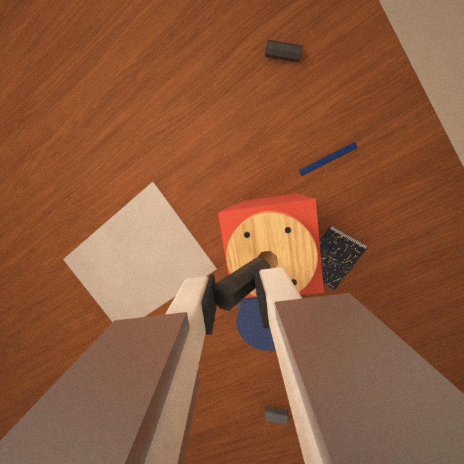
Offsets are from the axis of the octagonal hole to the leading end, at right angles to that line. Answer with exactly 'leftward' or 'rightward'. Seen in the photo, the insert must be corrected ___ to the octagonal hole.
rightward
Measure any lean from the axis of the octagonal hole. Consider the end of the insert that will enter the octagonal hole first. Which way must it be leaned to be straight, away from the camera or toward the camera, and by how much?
Away from the camera, 7°
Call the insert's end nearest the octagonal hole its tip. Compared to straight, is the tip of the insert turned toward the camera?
Yes
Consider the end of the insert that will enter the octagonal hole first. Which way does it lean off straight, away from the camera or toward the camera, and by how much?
Toward the camera, 7°
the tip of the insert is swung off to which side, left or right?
right
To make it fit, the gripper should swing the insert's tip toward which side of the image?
Left
